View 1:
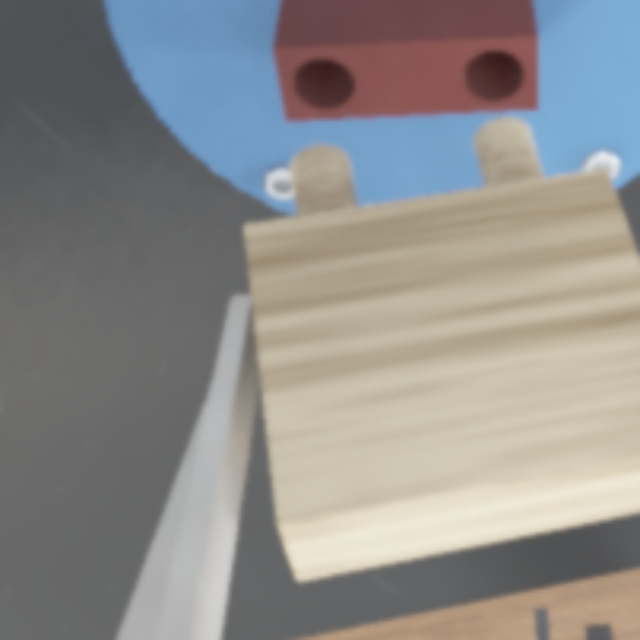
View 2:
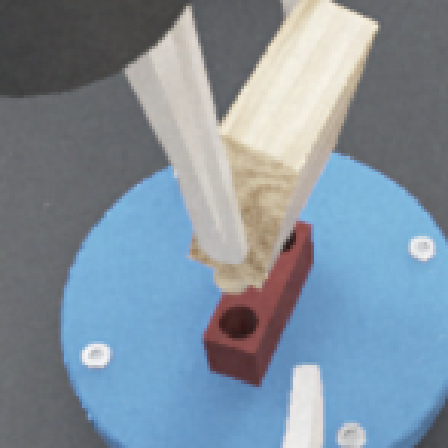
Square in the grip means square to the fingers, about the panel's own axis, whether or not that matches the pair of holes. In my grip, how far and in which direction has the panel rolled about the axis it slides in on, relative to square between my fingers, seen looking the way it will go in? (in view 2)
2° clockwise

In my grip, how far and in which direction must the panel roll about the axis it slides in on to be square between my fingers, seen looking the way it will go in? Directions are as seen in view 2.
2° counterclockwise

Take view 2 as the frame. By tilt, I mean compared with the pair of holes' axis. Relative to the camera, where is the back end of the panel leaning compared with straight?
Away from the camera

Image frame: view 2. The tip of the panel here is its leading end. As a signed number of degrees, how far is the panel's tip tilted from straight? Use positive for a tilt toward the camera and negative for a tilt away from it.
+3°

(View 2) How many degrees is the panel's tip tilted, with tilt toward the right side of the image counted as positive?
-15°

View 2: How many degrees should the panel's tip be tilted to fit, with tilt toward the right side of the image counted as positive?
15°

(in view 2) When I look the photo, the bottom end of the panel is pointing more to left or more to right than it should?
left
